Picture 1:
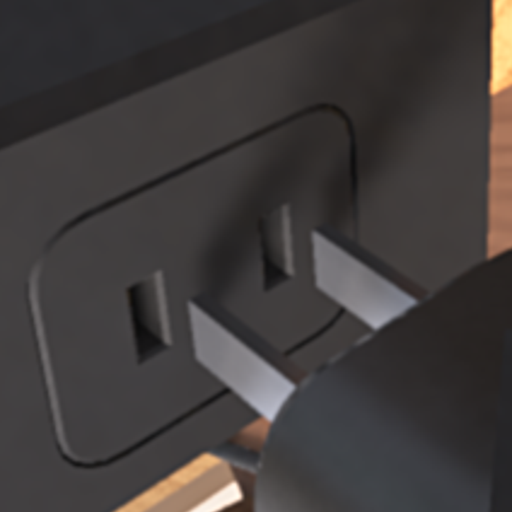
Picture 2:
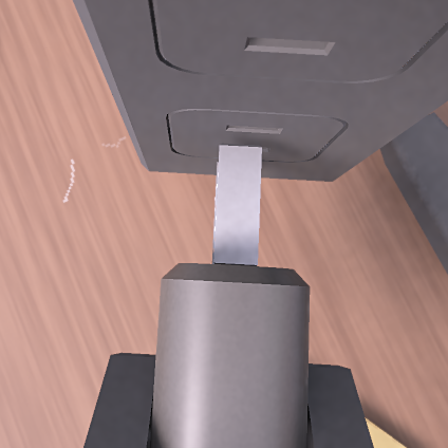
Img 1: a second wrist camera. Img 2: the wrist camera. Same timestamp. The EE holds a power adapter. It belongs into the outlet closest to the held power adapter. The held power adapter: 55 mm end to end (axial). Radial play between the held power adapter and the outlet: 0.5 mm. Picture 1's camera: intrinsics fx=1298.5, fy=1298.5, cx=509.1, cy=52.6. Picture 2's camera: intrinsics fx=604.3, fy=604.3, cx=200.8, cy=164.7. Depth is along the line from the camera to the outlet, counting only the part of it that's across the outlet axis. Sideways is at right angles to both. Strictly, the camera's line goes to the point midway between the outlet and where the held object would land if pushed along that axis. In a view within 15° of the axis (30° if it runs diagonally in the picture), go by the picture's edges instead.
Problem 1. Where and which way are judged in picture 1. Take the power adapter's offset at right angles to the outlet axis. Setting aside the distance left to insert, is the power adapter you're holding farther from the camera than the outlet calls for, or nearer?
Farther
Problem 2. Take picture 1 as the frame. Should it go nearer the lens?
Yes
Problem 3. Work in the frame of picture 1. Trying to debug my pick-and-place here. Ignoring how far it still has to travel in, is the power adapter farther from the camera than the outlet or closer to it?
Farther
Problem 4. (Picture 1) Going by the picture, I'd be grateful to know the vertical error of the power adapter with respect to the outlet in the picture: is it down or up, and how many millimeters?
Up, 1.9 mm
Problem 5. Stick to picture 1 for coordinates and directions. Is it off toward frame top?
Yes
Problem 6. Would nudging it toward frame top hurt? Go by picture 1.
Yes
